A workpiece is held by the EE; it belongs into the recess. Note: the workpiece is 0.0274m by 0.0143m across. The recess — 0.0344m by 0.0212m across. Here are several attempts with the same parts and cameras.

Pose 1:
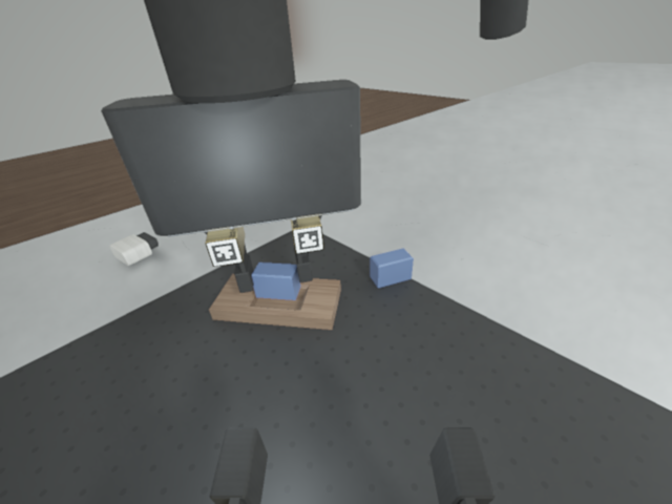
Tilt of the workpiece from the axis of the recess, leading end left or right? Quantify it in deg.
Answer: Left, 0.1°
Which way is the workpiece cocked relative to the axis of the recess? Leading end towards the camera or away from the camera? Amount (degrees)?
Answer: 0.0°
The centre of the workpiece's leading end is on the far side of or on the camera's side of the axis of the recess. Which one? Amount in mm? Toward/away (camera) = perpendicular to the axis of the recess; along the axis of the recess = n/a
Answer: Far side, 2.1 mm
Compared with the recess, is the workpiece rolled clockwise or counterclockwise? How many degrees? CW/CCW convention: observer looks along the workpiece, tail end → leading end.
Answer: 0.0°
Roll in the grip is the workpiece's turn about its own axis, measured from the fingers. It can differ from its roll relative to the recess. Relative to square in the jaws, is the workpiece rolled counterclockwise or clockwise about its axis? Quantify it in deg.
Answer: Clockwise, 20.3°

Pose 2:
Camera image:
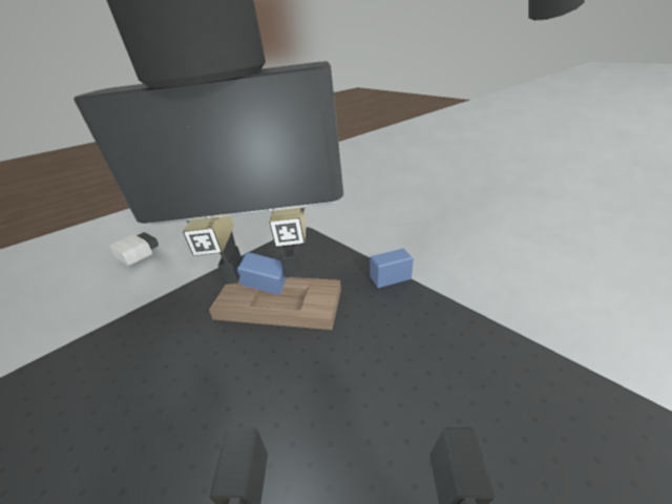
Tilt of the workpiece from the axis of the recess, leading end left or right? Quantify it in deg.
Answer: Left, 4.3°
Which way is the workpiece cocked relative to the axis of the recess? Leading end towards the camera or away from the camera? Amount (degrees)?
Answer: Away, 18.5°
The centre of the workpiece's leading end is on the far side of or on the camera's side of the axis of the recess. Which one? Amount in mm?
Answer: Far side, 7.5 mm
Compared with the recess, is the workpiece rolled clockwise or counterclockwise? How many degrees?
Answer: Clockwise, 3.2°
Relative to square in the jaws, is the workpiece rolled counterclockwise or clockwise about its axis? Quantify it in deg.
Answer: Clockwise, 17.1°
